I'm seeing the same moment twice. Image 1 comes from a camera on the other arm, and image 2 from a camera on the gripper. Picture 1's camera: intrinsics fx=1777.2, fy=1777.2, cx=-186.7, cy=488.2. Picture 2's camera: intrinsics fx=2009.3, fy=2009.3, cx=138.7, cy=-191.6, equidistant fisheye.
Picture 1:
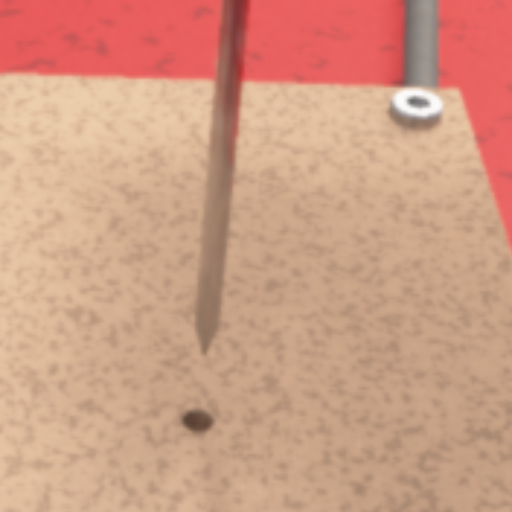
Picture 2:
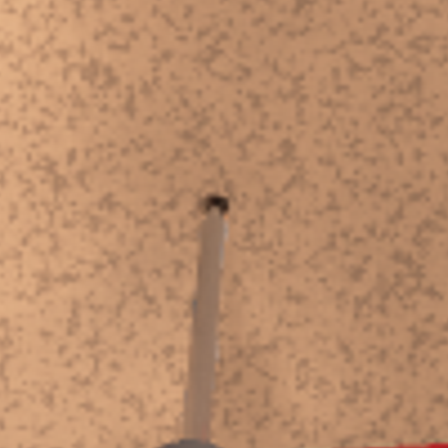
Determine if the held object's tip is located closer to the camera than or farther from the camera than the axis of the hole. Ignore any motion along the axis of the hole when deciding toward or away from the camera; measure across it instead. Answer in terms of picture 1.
farther

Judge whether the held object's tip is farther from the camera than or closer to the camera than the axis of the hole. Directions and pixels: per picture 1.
farther

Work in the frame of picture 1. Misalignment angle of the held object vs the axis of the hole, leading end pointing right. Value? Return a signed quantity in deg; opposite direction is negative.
4

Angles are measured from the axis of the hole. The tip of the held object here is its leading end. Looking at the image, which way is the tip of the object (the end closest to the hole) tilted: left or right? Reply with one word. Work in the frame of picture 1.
right
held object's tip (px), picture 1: [204, 354]
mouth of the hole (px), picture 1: [197, 420]
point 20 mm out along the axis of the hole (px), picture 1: [233, 231]
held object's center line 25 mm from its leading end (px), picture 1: [227, 99]
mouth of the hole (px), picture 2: [213, 209]
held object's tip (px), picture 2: [215, 207]
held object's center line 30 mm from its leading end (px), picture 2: [198, 398]
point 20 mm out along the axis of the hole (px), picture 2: [222, 324]
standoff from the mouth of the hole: 5.1 mm
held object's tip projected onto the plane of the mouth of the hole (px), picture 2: [213, 180]
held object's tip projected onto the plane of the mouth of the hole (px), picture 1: [195, 398]

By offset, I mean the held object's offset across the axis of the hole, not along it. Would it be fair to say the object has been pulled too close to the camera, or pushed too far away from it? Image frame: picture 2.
pulled
